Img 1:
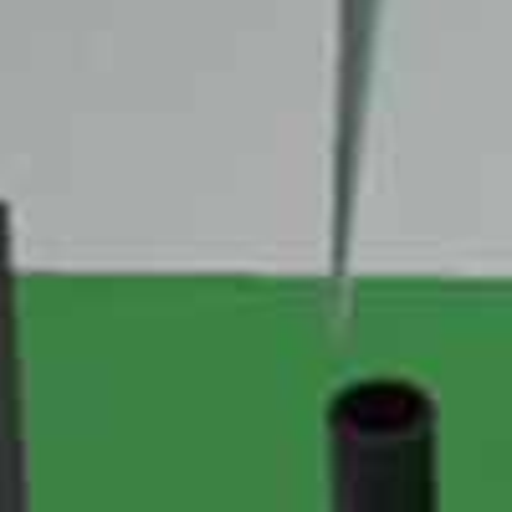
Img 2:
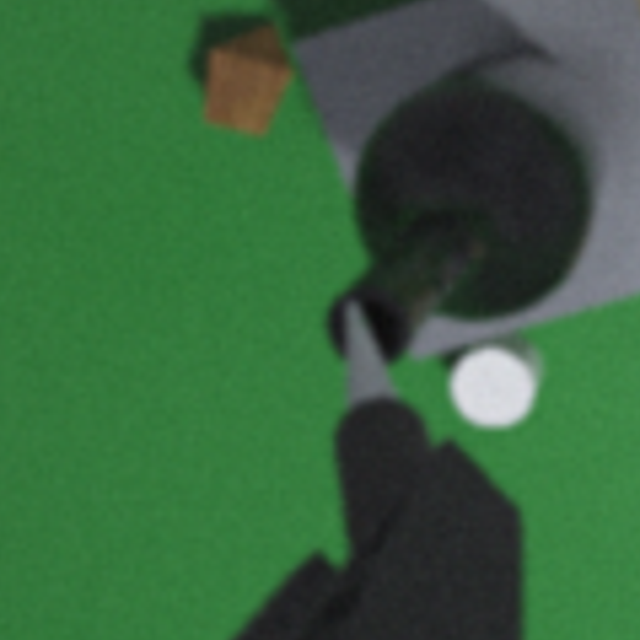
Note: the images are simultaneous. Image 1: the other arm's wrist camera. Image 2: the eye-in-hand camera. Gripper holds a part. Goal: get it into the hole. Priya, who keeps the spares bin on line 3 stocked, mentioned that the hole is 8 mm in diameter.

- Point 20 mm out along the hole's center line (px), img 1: (376, 231)
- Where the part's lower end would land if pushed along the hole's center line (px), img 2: (364, 292)
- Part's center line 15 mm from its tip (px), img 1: (346, 188)
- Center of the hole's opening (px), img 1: (381, 408)
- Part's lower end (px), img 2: (351, 306)
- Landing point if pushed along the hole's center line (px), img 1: (335, 400)
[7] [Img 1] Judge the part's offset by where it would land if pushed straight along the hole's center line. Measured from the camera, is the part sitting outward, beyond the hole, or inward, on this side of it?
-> Outward
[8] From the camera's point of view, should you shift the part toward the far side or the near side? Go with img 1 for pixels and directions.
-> The near side
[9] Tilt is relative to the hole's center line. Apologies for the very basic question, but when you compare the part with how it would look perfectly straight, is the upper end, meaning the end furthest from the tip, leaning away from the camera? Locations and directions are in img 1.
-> Yes
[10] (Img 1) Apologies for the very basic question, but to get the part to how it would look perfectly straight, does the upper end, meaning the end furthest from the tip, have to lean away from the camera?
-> No
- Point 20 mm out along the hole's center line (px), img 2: (328, 375)
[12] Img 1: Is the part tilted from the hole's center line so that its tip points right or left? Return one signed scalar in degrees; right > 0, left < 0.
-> -6
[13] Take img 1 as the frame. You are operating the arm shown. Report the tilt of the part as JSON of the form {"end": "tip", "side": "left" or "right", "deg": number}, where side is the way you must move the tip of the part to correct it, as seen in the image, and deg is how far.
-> {"end": "tip", "side": "right", "deg": 6}
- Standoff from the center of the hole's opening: 6.8 mm
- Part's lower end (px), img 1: (333, 341)
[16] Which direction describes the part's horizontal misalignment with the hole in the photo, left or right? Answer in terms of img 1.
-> Left
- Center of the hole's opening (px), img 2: (368, 328)
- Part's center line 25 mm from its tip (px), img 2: (364, 365)
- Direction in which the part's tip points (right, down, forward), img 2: [-0.26, -0.33, 0.91]
